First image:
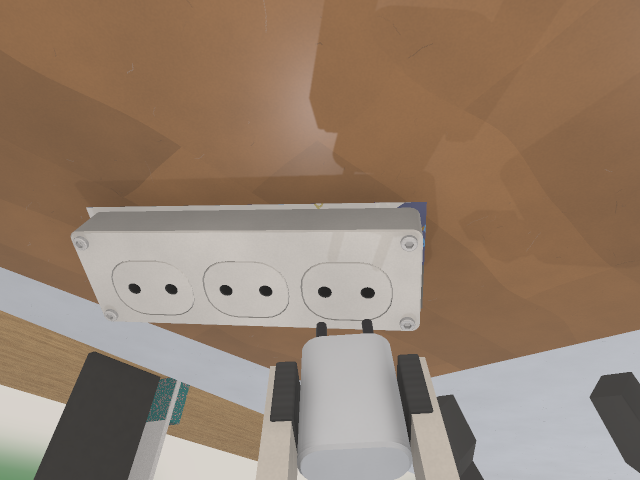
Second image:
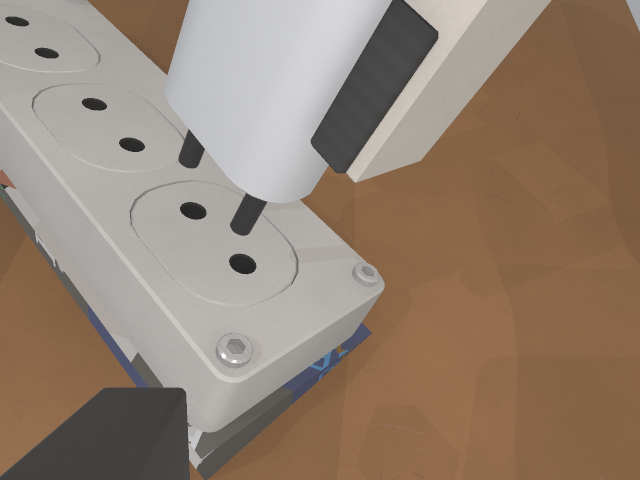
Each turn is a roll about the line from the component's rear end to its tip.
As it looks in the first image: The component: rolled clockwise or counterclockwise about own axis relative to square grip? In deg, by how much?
0°

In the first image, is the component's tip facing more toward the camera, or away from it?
Away
